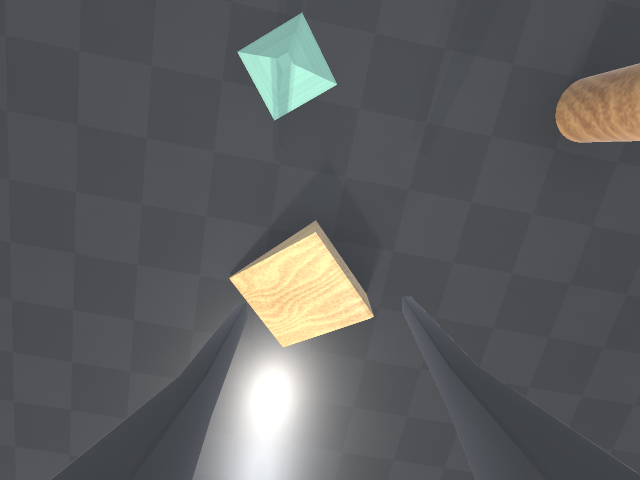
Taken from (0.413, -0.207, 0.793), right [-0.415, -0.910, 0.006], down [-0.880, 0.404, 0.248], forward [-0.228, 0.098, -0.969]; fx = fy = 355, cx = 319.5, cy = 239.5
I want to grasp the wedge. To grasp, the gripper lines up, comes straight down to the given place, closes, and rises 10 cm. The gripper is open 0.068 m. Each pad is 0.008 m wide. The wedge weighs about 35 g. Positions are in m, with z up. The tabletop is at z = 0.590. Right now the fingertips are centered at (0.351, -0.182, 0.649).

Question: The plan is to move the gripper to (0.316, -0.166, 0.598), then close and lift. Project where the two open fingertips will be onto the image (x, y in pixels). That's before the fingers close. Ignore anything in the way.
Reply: (267, 331) and (379, 326)

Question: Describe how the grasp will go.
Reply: It slips out of the fingers as they lift.

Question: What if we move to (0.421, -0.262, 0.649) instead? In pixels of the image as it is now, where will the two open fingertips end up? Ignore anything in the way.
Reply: (351, 68) and (535, 60)

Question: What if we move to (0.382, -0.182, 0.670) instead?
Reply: (196, 264) and (384, 256)

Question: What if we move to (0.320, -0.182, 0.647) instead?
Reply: (278, 363) and (425, 357)

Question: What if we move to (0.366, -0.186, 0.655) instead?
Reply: (235, 281) and (399, 274)

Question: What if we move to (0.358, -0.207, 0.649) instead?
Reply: (293, 273) and (452, 267)
